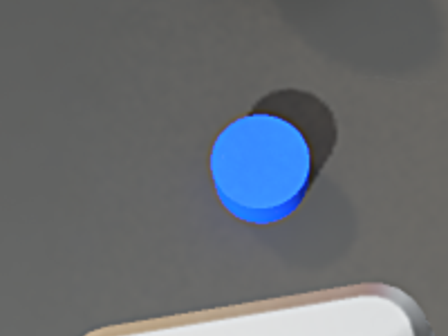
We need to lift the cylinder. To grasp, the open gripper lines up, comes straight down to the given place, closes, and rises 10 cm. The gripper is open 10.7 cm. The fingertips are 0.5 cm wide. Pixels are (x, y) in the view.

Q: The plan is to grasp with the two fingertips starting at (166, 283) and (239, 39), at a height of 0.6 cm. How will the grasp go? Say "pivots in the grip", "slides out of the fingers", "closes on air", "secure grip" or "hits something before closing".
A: closes on air
